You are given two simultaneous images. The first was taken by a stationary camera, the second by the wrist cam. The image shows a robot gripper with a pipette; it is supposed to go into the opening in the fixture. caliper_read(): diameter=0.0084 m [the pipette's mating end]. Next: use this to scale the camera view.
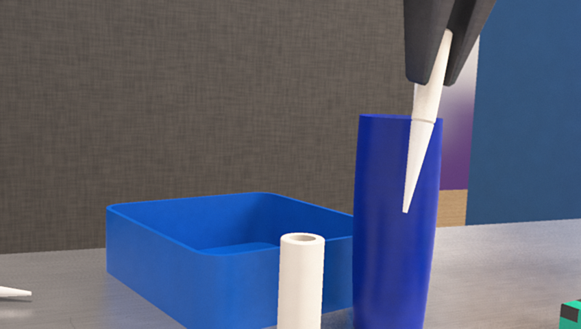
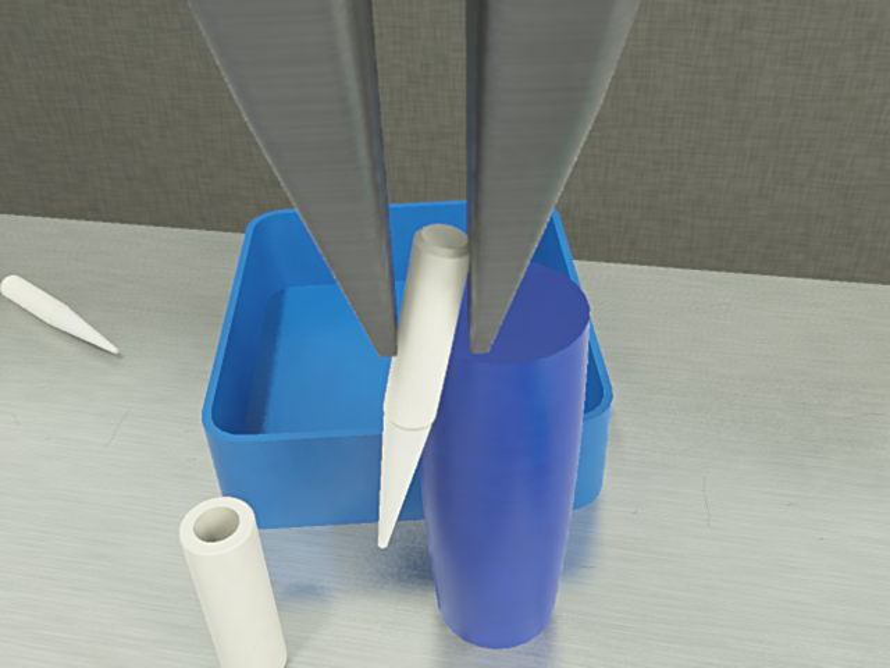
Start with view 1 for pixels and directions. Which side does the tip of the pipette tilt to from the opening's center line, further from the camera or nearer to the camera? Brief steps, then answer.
If it were straight, the pipette would be seen about 79° from end-on
It's seen about 88° from end-on
Its back end leans 88 - 79 = 9° further from the camera, so its tip points nearer to the camera
So: Nearer

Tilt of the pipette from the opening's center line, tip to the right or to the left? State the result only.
Left

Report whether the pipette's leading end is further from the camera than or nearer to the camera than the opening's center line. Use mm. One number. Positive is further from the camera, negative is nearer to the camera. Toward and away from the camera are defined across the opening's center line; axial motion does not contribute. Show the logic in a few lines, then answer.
View 1: tip at x=404, y=212, opening at x=302, y=238
View 2: tip at x=382, y=544, opening at x=216, y=524
Let g be the gap along the axis, d the offset away from view 1's camera, and s the offset to the right in view 1
s ≈ 36.5 mm
In view 1 it looks 11.3 mm out along the axis: 0.97 g + 0.24 d - 0.02 s = 11.3
In view 2 it looks 28.4 mm across the axis (right is positive): 0.89 d + 0.45 s = 28.4
Solving: g = 9.1 mm, d = 13.5 mm
So: 13.5

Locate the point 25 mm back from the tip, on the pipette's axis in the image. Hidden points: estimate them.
x=417, y=146

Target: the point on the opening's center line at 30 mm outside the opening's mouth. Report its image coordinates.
x=306, y=155

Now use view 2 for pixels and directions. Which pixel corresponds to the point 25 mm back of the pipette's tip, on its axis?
x=401, y=451

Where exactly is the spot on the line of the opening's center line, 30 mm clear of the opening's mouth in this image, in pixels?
x=187, y=420

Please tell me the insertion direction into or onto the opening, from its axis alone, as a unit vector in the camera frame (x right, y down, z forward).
[0.03, 0.79, 0.61]

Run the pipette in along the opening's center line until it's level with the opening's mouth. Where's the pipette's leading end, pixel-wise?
x=385, y=573

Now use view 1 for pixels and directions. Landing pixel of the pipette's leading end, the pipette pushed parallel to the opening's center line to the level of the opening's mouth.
x=403, y=236
